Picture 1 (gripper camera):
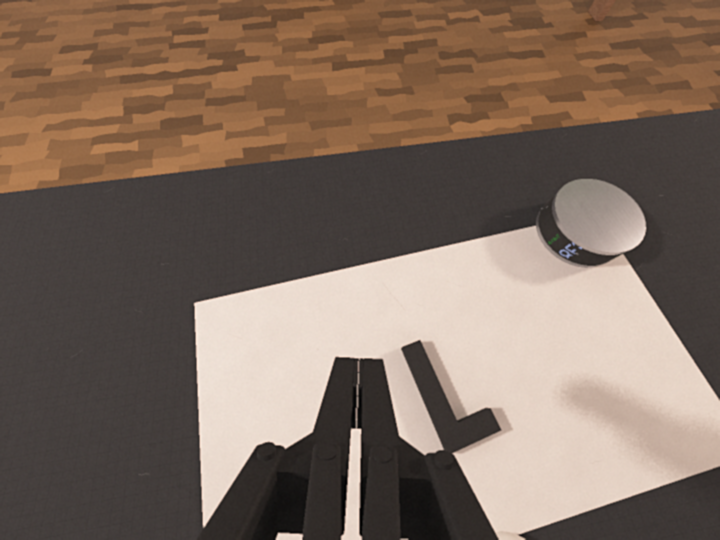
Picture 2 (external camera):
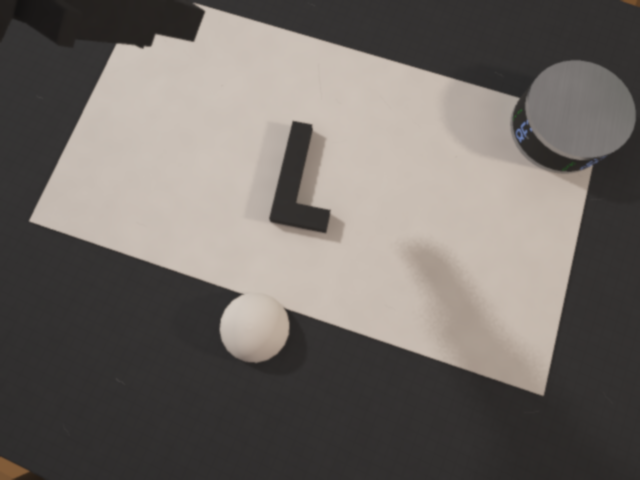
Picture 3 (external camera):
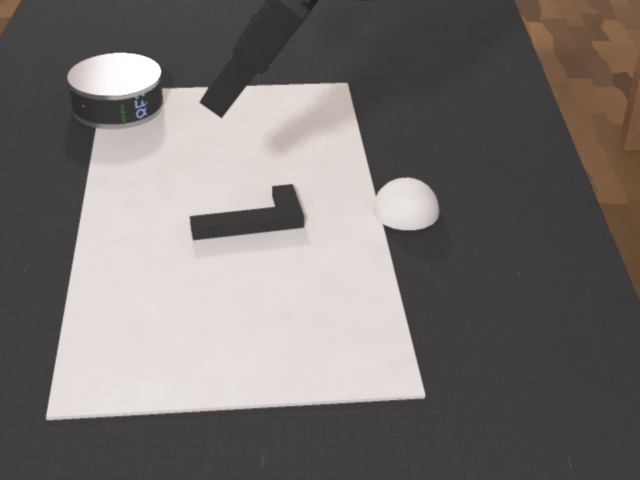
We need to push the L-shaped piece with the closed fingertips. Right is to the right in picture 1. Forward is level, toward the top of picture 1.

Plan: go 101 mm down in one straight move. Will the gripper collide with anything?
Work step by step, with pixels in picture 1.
Path of the gripper's tip: [358, 376] to [357, 386]
Height above the table: 144 mm to 43 mm
Nothing is in the way.
Answer: No.
